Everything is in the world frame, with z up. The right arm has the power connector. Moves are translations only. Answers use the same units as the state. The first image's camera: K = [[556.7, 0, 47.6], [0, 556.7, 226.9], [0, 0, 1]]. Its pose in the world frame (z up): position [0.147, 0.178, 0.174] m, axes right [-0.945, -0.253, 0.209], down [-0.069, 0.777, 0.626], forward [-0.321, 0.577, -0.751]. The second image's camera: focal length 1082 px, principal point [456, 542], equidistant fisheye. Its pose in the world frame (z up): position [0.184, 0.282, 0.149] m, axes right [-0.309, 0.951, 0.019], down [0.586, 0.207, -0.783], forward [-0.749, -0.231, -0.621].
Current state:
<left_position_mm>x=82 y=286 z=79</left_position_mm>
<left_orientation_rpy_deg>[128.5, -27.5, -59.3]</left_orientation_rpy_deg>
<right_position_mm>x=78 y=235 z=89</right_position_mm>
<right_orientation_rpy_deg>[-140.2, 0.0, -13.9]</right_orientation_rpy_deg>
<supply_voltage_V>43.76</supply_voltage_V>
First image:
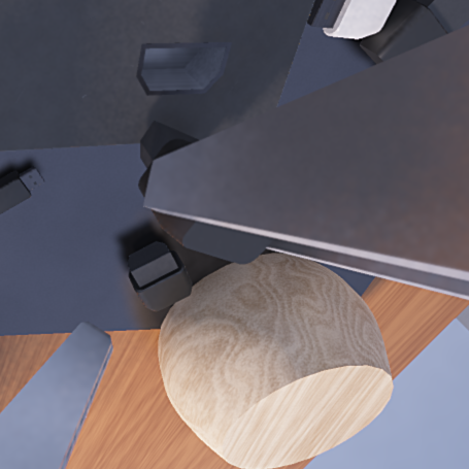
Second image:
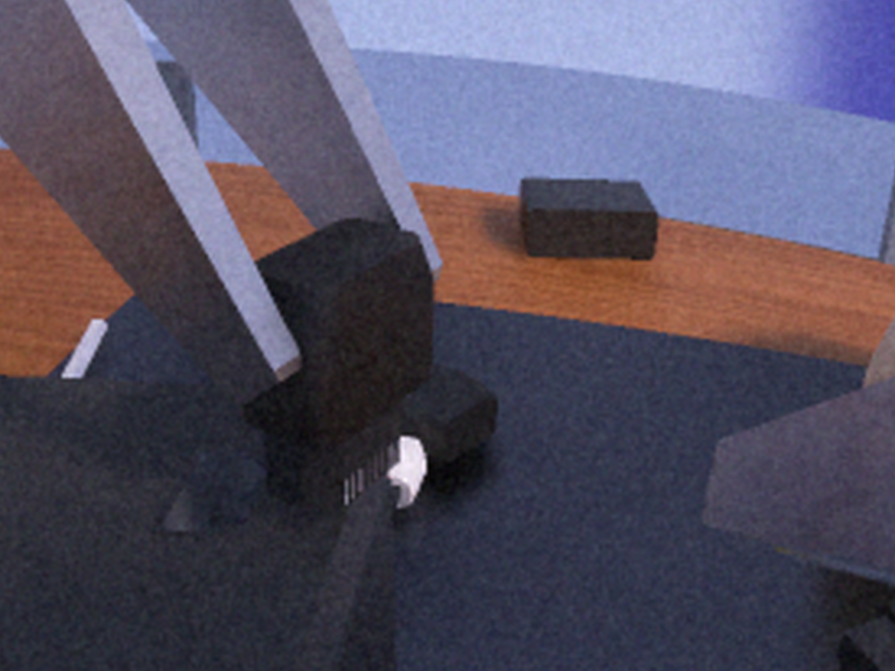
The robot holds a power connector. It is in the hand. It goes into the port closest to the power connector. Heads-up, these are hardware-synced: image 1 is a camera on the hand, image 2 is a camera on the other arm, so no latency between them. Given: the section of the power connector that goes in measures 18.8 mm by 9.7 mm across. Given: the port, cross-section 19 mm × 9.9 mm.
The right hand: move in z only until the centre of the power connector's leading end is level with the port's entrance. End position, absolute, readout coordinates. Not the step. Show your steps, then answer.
Now at x=78 y=235 z=89
Move by x=0 y=0 z=-5
x: 78 + 0 = 78
y: 235 + 0 = 235
z: 89 - 5 = 84
So: x=78 y=235 z=84
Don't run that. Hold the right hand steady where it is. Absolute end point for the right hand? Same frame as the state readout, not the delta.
x=78 y=235 z=89
